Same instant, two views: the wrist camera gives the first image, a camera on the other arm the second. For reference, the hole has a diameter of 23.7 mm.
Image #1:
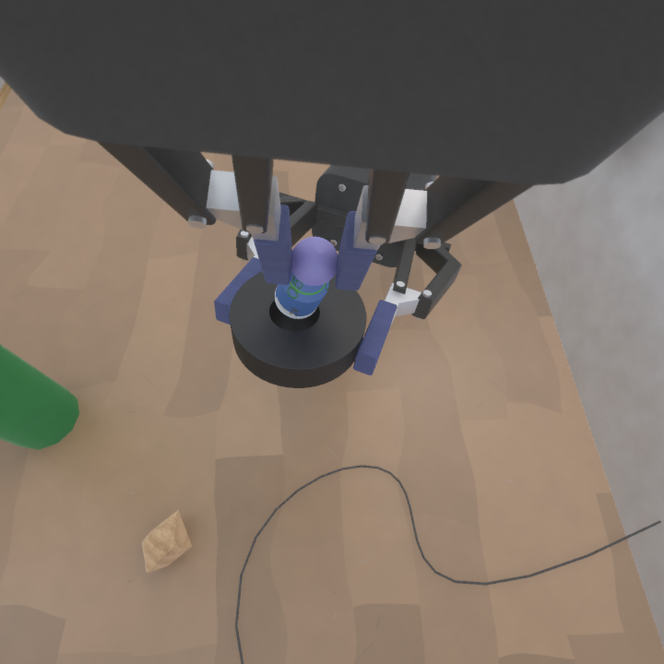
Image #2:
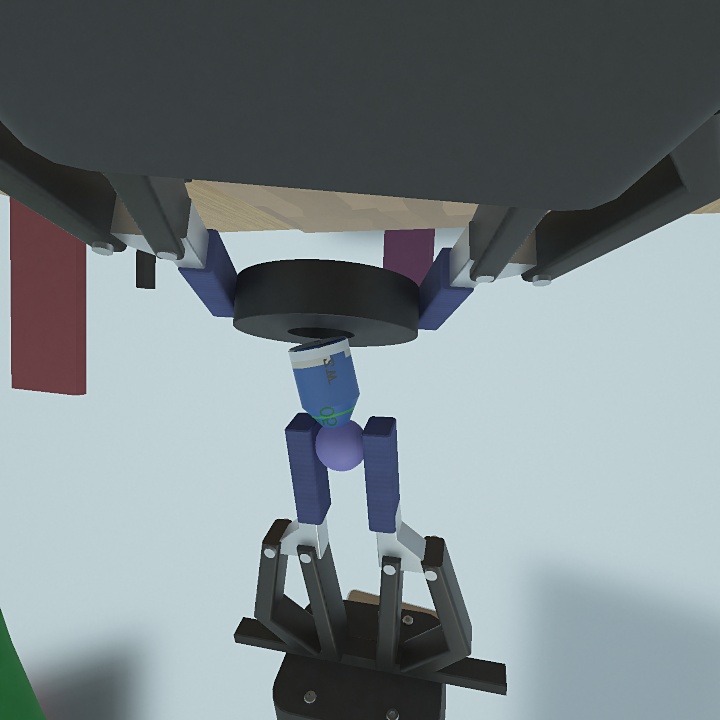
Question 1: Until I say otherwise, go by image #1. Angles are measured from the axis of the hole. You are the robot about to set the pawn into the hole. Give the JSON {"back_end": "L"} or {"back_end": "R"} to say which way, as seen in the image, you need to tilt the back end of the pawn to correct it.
{"back_end": "L"}
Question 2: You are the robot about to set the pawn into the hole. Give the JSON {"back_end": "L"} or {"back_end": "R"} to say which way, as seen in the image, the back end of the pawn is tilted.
{"back_end": "R"}
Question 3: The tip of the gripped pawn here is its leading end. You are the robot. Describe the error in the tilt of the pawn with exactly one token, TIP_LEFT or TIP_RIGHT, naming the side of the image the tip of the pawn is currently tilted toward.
TIP_LEFT
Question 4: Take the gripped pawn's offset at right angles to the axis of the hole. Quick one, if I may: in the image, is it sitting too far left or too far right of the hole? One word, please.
right
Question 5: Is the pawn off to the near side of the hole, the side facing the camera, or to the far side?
far
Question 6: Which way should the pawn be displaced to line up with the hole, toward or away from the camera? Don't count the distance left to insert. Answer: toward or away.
toward
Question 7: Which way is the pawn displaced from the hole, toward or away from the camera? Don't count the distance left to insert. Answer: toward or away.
away
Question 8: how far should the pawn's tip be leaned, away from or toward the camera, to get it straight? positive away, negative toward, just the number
-19°
